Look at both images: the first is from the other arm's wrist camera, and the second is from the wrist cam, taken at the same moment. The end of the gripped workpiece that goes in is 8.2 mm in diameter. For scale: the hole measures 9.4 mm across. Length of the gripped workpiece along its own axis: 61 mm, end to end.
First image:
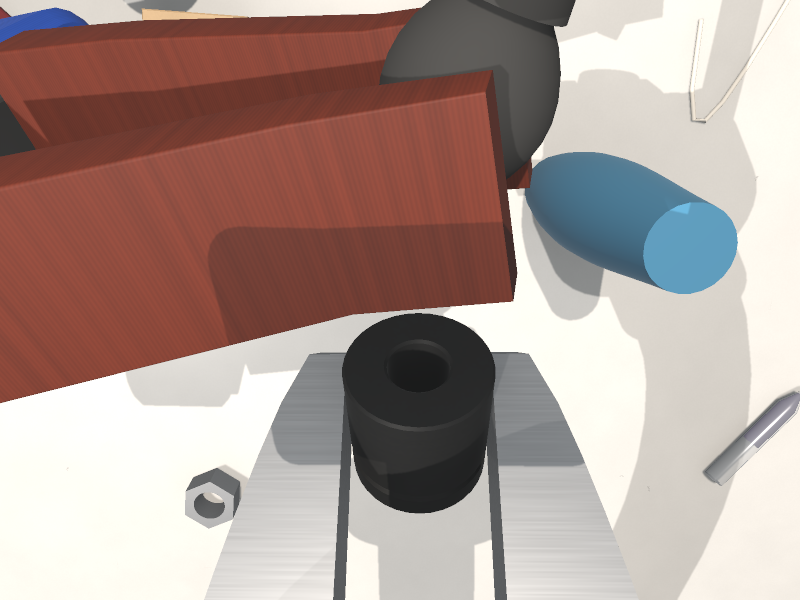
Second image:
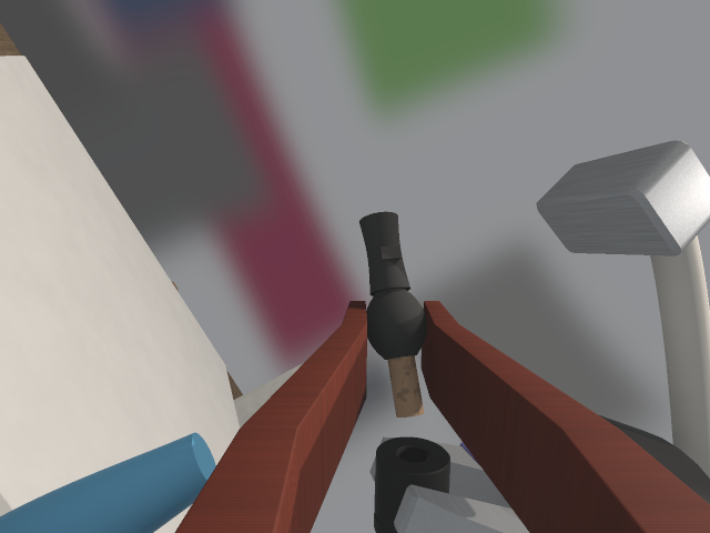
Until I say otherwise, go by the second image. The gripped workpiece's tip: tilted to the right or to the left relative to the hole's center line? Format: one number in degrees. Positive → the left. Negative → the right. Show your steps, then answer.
Tip at (410, 415)
50 mm back along its center line: (383, 251)
If it were straight, that would be at (416, 243)
The difference has a component of 34.2 px to the left
At about 3.34 px/mm, that's 34.2 / 3.34 = 10.2 mm
Its tail end leans asin(10.2 / 50) = 12° that way, so its tip points to the right
Answer: -12

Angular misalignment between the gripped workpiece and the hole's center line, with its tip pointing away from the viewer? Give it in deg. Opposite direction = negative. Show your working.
If it were straight, the gripped workpiece would be seen about 67° from end-on
It's seen about 84° from end-on
Its tail end leans 84 - 67 = 17° away from the viewer, so its tip points toward the viewer
Answer: -17

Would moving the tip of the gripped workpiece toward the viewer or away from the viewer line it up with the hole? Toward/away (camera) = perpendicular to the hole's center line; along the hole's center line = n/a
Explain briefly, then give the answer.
The second image: tip at (410, 415), hole at (412, 453)
The first image: tip at (389, 283), hole at (418, 365)
Let g be the gap along the axis, d the offset away from the second image's camera, and s the offset to the right in the second image
s ≈ -1.2 mm
In the second image it looks 10.1 mm out along the axis: 0.89 g + 0.46 d = 10.1
In the first image it looks -3.8 mm across the axis (right is positive): 0.94 d - 0.35 s = -3.8
Solving: g = 13.7 mm, d = -4.5 mm
Answer: Away

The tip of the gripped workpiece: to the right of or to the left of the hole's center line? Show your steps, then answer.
Tip at (410, 415), hole at (412, 453)
Gap along the axis ≈ 13.6 mm
Pushed straight in, it lands at (408, 460)
Its miss has a component of 3.9 px to the left
Scale that way ≈ 3.4 px/mm
Offset = 3.9 / 3.4 = 1.1 mm
Answer: Left
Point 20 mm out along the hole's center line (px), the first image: (417, 259)
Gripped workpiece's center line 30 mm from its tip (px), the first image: (479, 66)
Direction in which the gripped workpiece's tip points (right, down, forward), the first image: [-0.32, 0.74, 0.59]
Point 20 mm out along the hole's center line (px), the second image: (415, 388)
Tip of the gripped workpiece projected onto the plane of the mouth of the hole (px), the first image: (393, 351)

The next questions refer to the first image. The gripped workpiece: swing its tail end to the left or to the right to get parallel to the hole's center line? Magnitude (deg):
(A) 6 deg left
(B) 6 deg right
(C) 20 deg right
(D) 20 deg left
D

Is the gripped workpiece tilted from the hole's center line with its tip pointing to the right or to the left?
Left

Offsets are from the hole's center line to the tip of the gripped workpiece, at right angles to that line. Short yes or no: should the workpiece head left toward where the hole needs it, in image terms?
No
